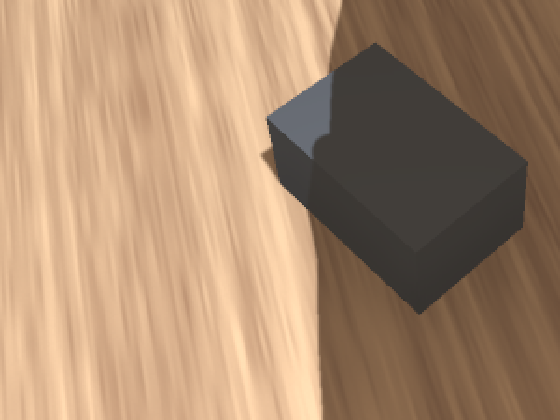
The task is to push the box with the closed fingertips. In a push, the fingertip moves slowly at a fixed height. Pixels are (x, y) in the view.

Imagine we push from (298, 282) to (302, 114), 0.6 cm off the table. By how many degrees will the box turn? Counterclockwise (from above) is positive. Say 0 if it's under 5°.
-24
